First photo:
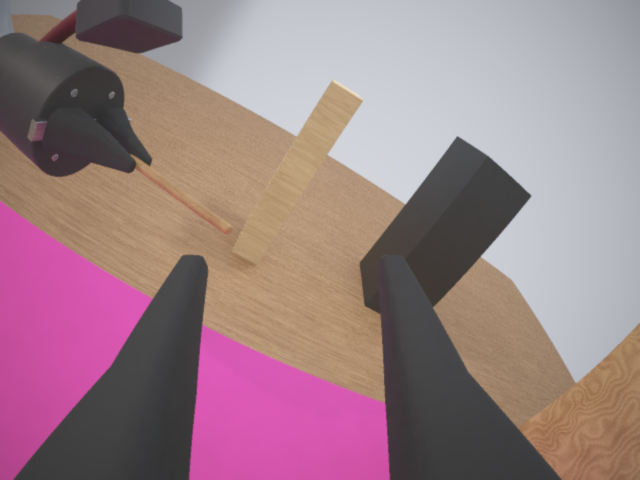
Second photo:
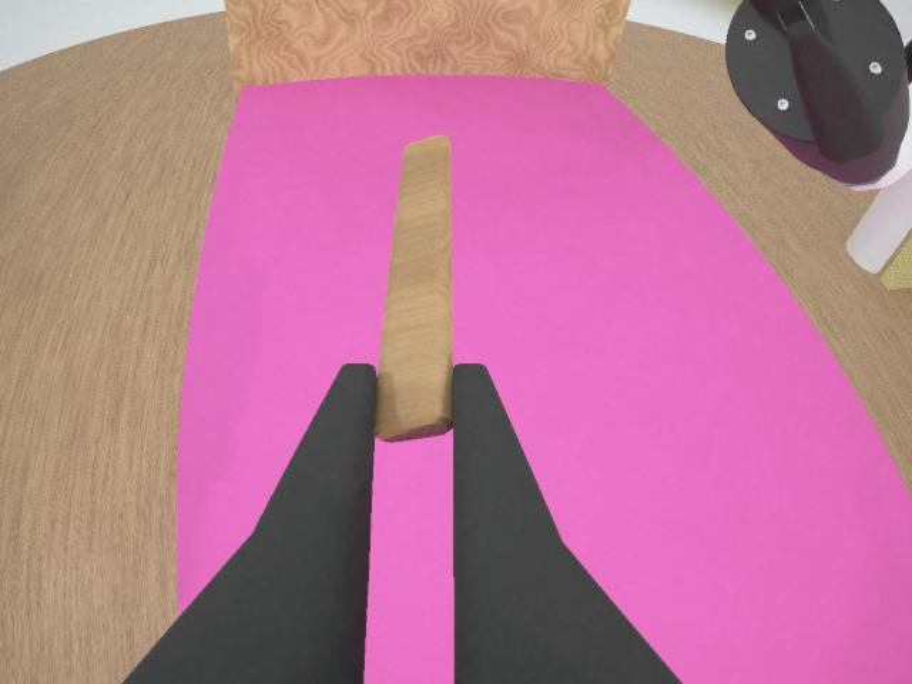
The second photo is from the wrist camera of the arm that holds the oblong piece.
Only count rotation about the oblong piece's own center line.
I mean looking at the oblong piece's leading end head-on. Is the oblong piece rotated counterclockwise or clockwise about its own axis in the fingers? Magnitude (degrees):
clockwise, 19 degrees
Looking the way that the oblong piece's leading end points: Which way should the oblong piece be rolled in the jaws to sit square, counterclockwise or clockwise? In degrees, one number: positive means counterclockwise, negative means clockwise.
-19
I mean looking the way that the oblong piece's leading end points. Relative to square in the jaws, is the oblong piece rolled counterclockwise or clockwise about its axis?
counterclockwise
